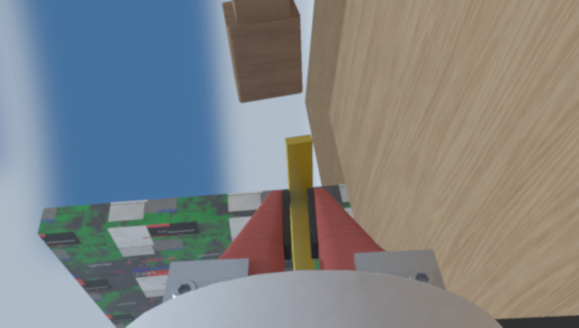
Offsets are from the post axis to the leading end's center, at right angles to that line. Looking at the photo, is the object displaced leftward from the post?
Yes
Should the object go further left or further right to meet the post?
right
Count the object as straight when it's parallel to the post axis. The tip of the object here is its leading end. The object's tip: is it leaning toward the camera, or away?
away
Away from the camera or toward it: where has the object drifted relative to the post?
Toward it
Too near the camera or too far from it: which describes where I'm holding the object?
Too near the camera.
